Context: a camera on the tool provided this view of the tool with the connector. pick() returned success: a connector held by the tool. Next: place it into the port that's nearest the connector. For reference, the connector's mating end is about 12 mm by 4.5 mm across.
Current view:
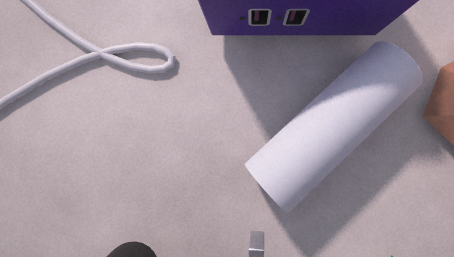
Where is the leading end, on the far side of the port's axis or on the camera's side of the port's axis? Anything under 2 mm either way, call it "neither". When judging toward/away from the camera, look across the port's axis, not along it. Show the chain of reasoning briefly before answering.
Leading end at (256, 239), port at (259, 17)
Gap along the axis ≈ 68.0 mm
Pushed straight in, it lands at (255, 18)
Its miss has a component of 0.7 px away from the camera
Scale that way ≈ 1.14 px/mm
Offset = 0.7 / 1.14 = 0.6 mm
=> neither
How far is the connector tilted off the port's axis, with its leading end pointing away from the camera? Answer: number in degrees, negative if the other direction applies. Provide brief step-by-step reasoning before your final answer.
If it were straight, the connector would be seen about 108° from end-on
It's seen about 115° from end-on
Its back end leans 115 - 108 = 7° away from the camera, so its leading end points towards the camera
=> -7
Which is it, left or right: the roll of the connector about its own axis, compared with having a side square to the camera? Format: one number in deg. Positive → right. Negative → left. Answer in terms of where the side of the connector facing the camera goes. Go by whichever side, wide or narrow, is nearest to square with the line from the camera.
1
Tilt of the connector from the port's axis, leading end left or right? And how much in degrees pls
right, 5°
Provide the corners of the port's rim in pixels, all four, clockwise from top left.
(251, 9), (268, 9), (266, 24), (251, 24)
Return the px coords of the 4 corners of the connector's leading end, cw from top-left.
(250, 230), (264, 231), (264, 250), (248, 248)
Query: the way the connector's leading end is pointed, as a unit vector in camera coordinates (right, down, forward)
[0.07, -1.00, -0.02]
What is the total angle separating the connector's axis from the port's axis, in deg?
9°
